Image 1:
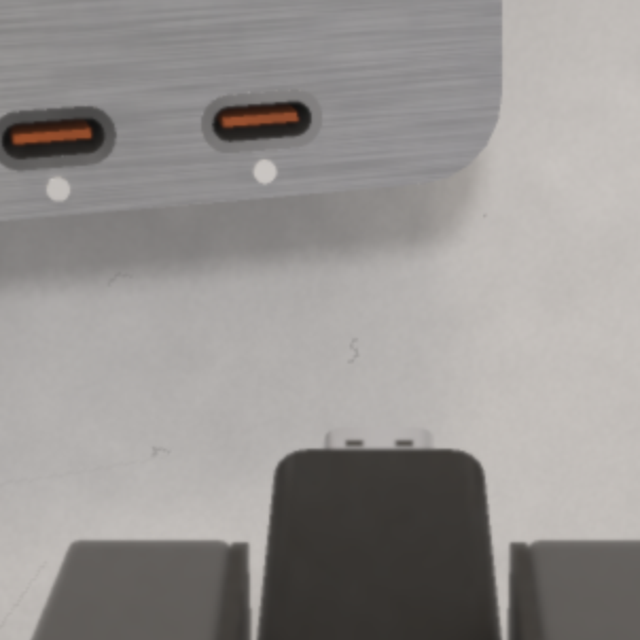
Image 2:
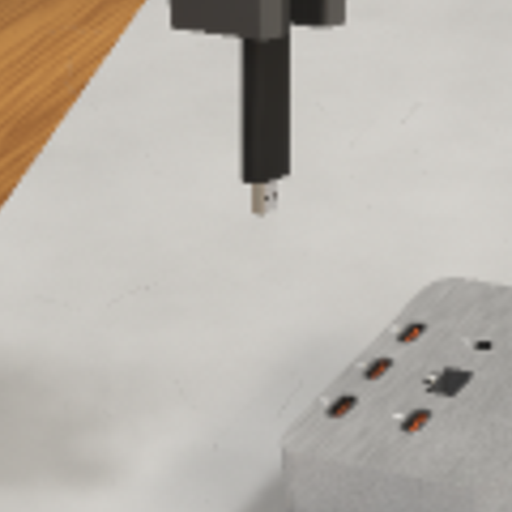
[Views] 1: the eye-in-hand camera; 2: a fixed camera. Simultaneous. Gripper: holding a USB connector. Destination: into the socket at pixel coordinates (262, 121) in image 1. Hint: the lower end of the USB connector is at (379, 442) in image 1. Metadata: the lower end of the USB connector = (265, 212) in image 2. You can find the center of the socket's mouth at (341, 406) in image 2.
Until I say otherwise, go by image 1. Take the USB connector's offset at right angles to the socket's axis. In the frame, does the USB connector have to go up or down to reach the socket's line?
It has to go up in the frame.
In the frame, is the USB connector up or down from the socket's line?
It's down from the line in the frame.
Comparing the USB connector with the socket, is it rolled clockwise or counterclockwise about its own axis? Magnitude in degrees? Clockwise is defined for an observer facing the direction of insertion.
Clockwise, 1°
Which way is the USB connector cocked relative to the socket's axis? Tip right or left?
Right
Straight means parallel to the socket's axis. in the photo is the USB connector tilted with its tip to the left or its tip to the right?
right
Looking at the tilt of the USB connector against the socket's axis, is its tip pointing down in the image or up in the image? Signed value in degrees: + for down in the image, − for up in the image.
-2
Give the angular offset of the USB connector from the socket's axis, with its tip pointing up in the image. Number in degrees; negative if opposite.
2
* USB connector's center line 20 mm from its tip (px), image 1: (379, 555)
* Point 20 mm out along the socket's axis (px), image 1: (312, 175)
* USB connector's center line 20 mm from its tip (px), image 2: (265, 115)
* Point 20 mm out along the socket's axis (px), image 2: (334, 323)
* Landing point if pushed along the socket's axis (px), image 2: (283, 393)
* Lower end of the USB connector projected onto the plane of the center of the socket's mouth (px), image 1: (262, 282)
